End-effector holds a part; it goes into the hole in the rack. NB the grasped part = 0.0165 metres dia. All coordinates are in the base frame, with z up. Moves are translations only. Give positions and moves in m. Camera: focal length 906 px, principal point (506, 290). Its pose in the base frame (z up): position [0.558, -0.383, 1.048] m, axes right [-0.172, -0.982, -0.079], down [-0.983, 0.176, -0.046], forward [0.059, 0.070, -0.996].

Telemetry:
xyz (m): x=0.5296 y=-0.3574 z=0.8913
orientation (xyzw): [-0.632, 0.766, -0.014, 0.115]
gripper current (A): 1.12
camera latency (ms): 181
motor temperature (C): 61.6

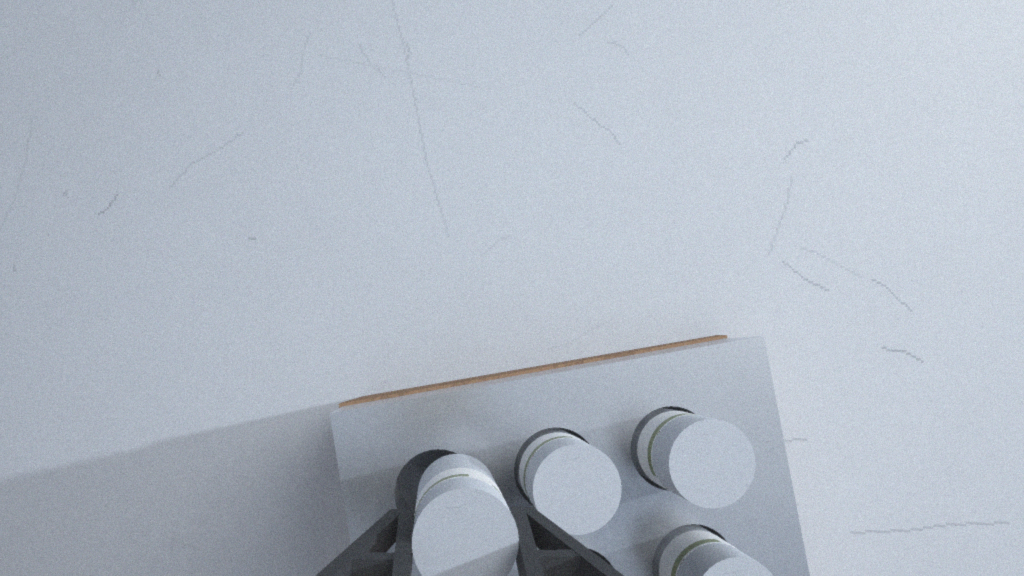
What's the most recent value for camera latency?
181 ms
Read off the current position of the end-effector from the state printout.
x=0.5296 y=-0.3574 z=0.8913
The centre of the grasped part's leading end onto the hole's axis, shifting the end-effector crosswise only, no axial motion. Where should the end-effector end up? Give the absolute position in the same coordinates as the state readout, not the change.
x=0.5301 y=-0.3534 z=0.8920
